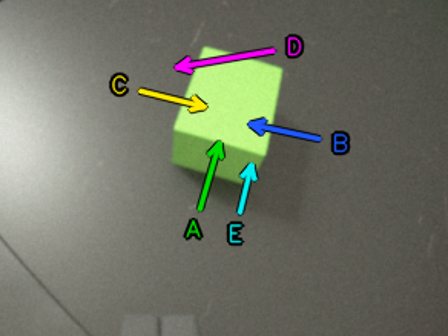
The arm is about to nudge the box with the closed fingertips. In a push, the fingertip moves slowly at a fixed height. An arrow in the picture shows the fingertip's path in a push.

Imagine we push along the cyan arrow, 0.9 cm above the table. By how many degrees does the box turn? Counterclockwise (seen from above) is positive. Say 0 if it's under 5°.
15
